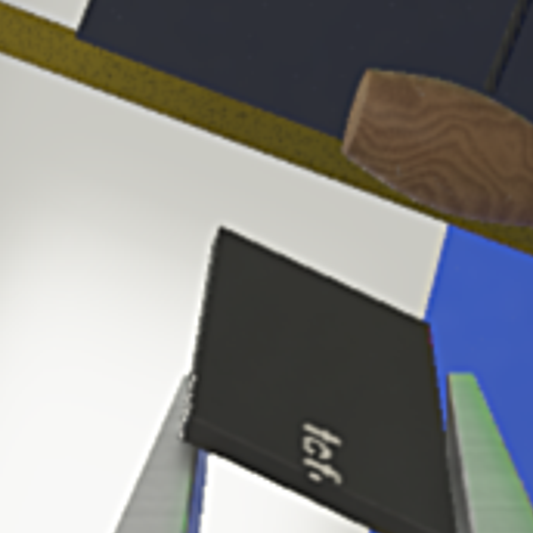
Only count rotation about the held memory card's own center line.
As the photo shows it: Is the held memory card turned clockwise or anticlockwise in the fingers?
Clockwise
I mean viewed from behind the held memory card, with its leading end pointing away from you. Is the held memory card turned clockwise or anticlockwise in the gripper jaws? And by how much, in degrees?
Clockwise, 24°
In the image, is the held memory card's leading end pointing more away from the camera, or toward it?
Away
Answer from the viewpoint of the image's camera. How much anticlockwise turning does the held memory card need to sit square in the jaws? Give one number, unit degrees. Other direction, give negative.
24
